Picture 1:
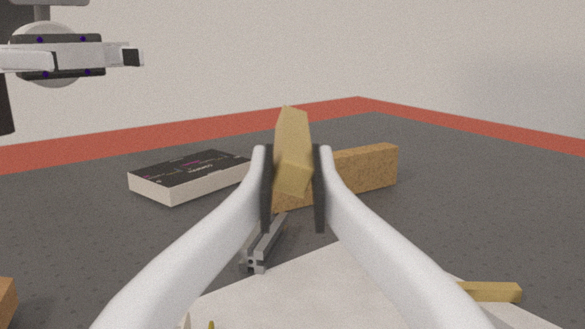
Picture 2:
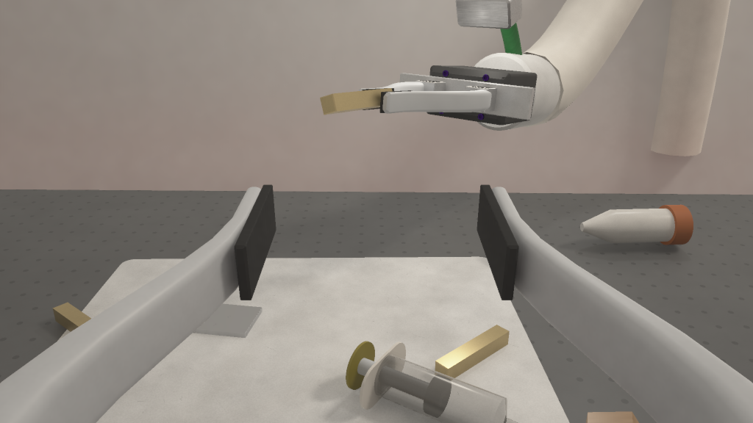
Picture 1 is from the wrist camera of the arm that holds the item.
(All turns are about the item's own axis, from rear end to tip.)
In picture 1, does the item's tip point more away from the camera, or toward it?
Away
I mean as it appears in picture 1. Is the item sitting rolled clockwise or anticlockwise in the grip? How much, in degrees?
19 degrees clockwise
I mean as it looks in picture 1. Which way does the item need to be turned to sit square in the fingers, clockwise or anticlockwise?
Anticlockwise
